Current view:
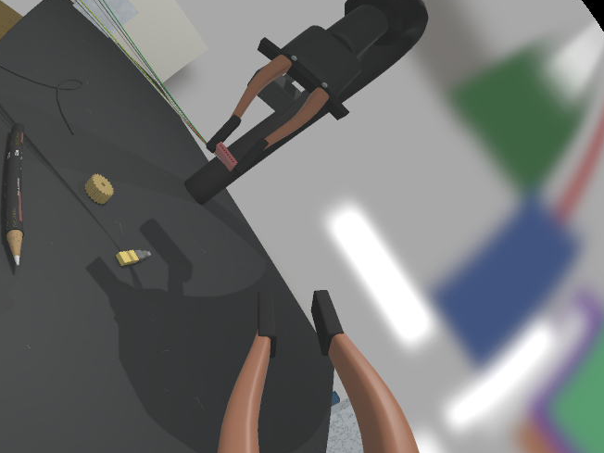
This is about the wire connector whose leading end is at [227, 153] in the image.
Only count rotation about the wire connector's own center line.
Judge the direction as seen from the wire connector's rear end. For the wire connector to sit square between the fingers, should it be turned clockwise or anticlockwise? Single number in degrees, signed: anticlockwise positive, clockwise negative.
-13
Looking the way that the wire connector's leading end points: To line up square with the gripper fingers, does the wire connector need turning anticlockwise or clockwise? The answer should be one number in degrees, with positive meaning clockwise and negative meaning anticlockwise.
13
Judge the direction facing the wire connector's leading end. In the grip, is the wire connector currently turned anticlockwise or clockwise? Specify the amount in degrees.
13° clockwise
